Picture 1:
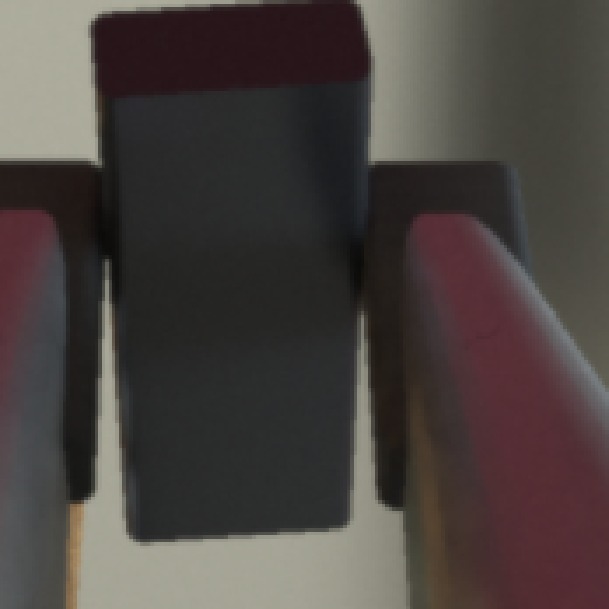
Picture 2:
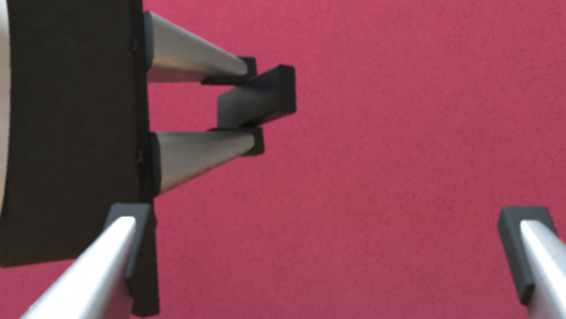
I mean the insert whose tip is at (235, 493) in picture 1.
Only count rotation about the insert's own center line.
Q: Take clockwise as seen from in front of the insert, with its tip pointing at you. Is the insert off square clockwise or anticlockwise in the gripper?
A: Clockwise
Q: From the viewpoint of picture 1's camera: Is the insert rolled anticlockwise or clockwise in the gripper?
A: Anticlockwise
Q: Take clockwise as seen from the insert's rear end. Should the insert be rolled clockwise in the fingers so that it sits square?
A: Yes
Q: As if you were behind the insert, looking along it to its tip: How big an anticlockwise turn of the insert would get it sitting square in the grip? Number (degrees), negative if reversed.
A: -5
